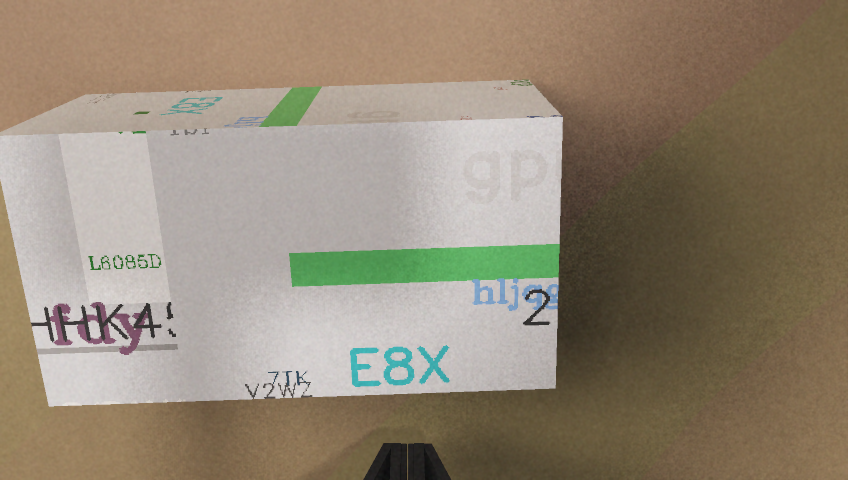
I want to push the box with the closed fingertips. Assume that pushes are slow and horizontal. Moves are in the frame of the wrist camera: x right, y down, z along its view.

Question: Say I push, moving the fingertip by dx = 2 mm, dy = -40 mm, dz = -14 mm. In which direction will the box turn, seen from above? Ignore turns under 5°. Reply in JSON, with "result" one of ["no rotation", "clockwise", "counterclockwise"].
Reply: {"result": "counterclockwise"}
